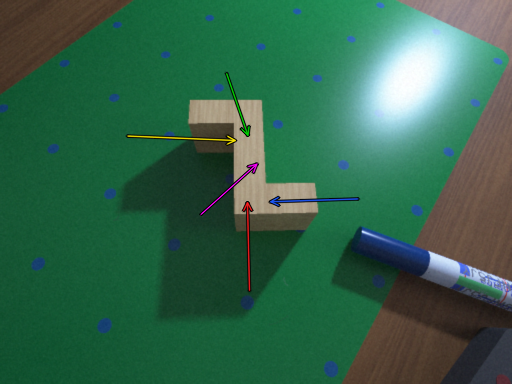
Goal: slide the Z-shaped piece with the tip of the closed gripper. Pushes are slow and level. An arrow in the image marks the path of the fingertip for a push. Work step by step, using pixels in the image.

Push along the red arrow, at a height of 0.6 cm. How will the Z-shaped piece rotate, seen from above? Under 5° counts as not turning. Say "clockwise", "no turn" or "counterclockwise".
Center of mass: [248, 165]
Path: [249, 290] to [247, 202]
Looking along the push, its line passes 0.1 cm left of the center of mass.
That leaves almost no lever to turn it.
Answer: no turn
